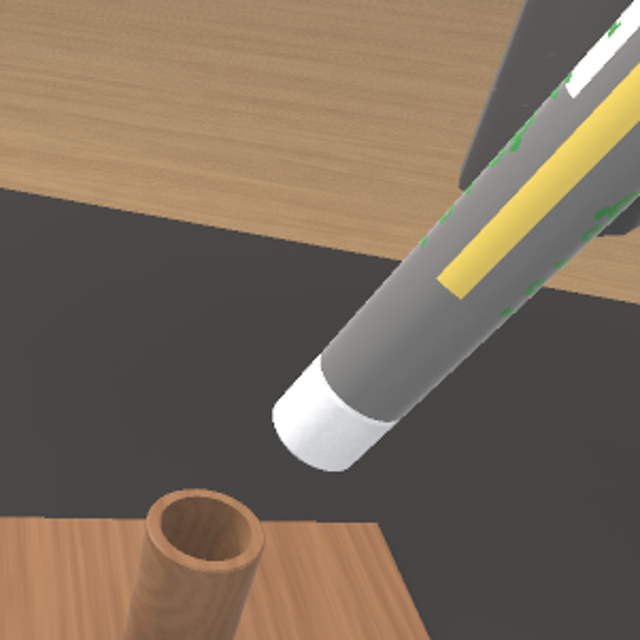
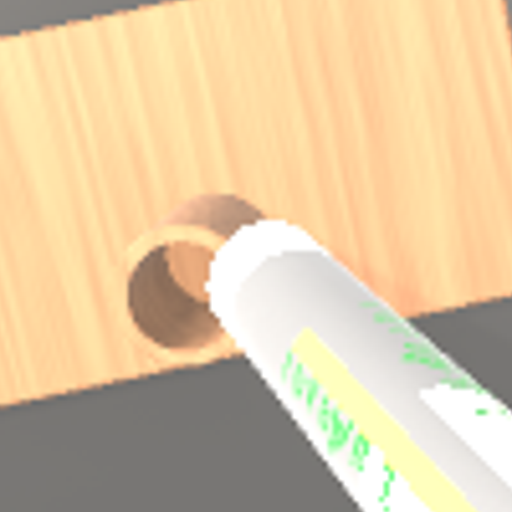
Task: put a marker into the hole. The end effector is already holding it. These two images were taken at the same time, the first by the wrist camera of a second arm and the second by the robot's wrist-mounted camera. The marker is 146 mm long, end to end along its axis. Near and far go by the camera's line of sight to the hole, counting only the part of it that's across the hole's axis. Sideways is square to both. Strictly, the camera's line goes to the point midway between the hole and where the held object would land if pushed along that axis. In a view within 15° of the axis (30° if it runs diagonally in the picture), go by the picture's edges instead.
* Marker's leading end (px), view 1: [311, 436]
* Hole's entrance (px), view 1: [205, 527]
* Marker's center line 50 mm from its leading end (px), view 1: [529, 212]
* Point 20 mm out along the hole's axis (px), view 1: [227, 445]
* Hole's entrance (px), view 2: [183, 296]
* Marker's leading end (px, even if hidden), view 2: [266, 279]
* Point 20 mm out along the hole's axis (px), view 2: [162, 324]
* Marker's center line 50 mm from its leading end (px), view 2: [388, 410]
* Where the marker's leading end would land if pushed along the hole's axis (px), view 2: [278, 256]
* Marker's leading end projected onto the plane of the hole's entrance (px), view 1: [283, 517]
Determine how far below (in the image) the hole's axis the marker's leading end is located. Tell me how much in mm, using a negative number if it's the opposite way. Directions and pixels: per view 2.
-6
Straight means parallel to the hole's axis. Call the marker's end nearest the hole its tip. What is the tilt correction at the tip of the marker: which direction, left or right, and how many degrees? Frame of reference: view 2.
Right, 19.4°
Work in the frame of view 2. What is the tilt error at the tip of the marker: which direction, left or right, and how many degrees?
Left, 19.4°
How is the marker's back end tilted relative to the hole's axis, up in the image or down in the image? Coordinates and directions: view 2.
Down
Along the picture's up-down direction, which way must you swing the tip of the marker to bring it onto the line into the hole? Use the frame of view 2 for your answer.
Downward
